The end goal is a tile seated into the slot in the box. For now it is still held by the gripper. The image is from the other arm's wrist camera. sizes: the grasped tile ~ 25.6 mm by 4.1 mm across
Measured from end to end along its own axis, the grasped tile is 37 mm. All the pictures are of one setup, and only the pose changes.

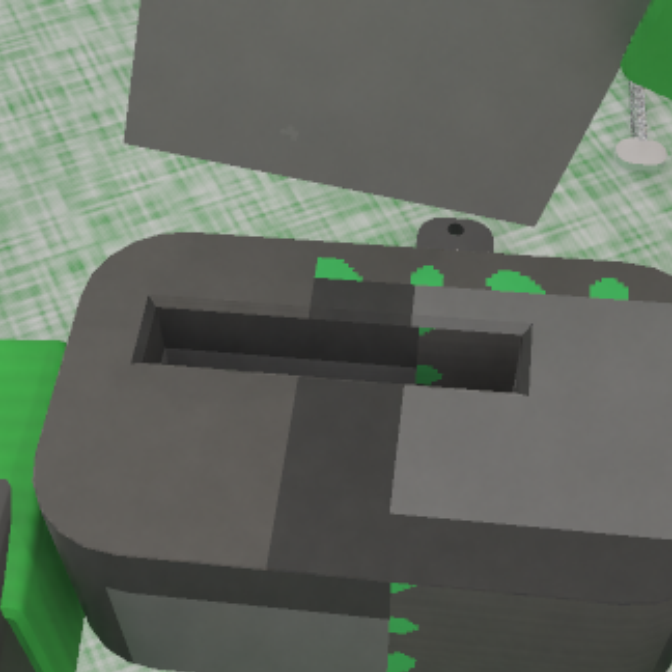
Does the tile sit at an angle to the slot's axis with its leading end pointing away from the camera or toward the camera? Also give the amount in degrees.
Away, 1°

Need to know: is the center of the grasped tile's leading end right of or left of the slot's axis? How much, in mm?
Right, 1 mm

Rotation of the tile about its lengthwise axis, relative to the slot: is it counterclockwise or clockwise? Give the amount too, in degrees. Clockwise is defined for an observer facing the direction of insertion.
Counterclockwise, 4°

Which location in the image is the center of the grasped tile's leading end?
(334, 164)

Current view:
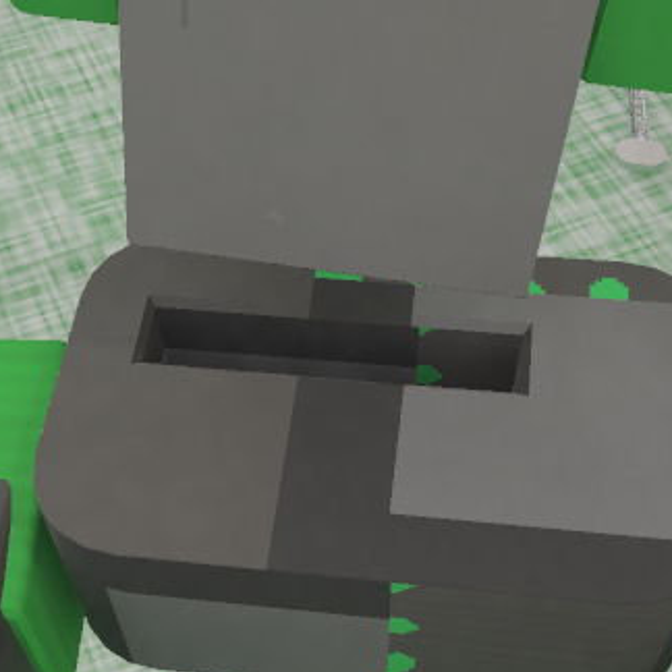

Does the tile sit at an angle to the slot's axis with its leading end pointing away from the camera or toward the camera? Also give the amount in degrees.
Toward, 12°

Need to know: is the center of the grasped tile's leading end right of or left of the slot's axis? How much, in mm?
0 mm

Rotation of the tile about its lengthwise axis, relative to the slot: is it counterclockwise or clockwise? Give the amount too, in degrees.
Clockwise, 1°

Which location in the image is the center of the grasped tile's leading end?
(328, 254)

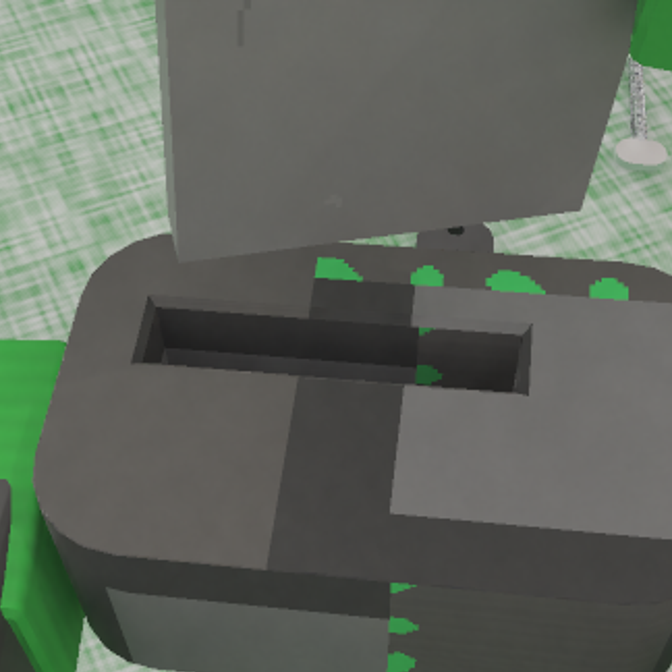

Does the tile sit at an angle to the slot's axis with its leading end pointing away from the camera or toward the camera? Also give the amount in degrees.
Toward, 2°

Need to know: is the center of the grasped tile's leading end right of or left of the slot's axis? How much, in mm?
Right, 3 mm

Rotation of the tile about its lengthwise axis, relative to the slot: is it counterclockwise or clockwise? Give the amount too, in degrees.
Counterclockwise, 20°

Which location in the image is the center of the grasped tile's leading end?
(375, 215)

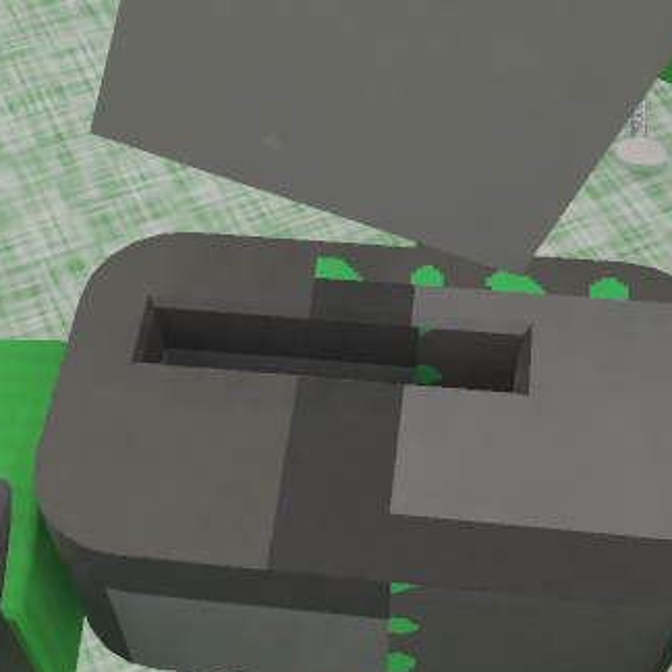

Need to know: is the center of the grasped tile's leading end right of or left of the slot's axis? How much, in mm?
Left, 1 mm

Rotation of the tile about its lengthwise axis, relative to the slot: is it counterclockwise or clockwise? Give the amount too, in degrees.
0°

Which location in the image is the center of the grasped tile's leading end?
(314, 184)

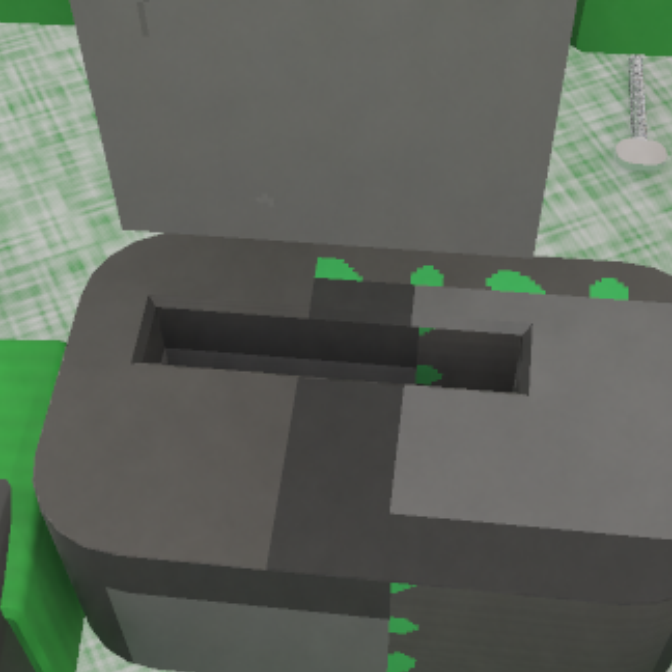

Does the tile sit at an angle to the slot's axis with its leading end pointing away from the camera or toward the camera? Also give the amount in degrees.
0°

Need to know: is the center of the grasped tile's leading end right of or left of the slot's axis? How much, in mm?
0 mm

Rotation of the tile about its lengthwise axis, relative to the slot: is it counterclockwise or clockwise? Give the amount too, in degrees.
0°

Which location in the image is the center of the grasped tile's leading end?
(327, 221)

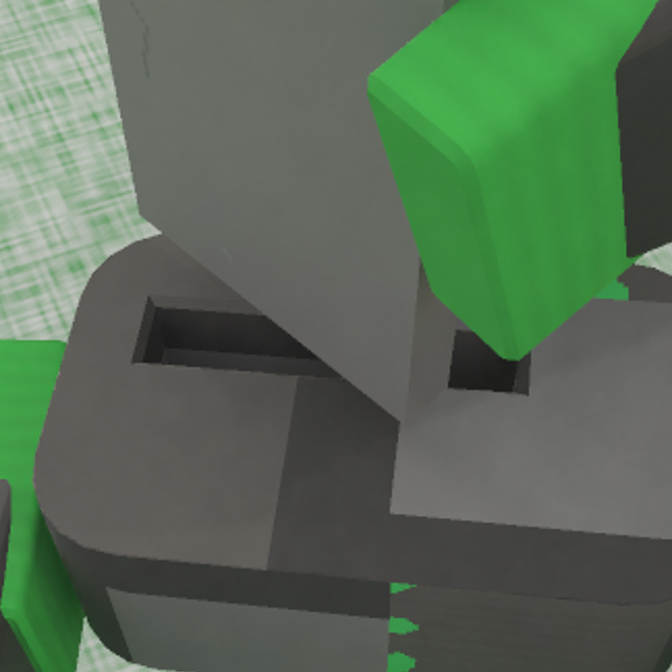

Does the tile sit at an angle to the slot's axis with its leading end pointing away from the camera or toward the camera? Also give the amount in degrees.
Away, 2°

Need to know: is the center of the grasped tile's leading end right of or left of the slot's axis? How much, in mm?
Left, 3 mm

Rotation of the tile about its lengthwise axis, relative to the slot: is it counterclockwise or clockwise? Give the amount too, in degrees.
Clockwise, 37°

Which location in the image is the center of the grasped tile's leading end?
(286, 299)
